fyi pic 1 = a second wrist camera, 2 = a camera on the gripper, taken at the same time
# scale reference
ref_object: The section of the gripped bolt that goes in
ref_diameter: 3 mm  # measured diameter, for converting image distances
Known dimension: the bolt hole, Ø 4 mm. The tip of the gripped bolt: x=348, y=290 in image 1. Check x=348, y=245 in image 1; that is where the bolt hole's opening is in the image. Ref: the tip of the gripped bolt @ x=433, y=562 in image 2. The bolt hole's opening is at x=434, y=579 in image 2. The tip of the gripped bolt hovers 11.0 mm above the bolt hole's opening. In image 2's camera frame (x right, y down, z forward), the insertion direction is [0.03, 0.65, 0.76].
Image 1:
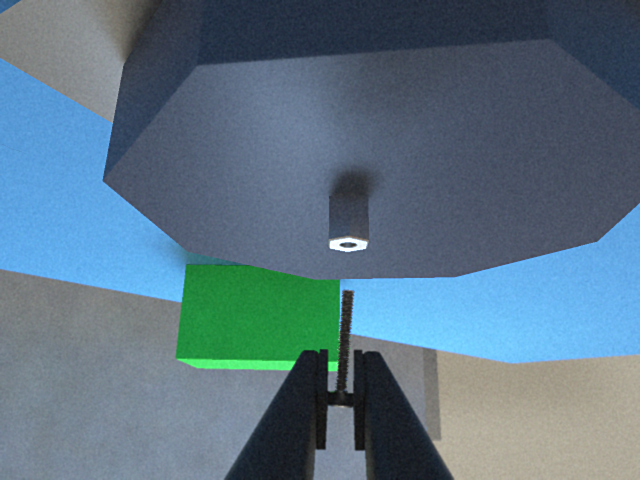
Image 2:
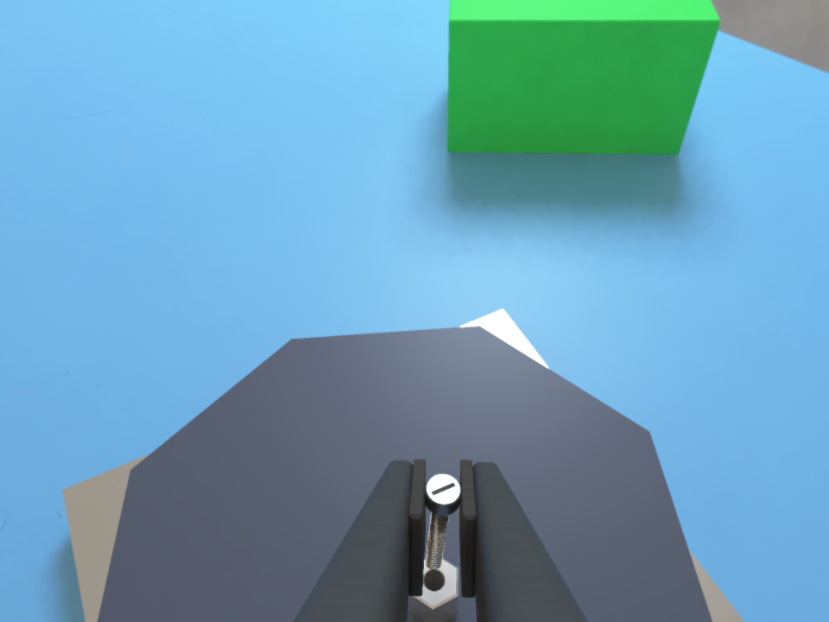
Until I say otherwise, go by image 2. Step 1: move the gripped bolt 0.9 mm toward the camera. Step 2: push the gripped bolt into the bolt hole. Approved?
Not yet. That move goes the wrong way. Swing the gripped bolt's rear end 4.0° left and 4.5° toward the camera, pivoting on its tip. Move the gripped bolt 0.9 mm away from the camera. Then guide it straight in.
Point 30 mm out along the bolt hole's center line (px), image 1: x=347, y=378
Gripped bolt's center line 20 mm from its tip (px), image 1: x=341, y=383
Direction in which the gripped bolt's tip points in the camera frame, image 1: [0.08, -0.96, 0.26]
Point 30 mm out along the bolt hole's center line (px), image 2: x=432, y=511
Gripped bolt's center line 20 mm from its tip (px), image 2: x=441, y=504
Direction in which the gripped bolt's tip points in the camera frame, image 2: [-0.04, 0.71, 0.71]
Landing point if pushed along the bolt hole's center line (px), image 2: x=433, y=584
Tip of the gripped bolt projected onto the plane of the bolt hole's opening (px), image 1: x=348, y=243
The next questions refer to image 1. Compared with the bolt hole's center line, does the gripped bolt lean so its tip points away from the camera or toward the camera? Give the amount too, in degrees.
Toward, 4.6°
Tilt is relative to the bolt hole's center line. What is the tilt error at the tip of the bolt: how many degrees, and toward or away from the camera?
4.6° toward the camera
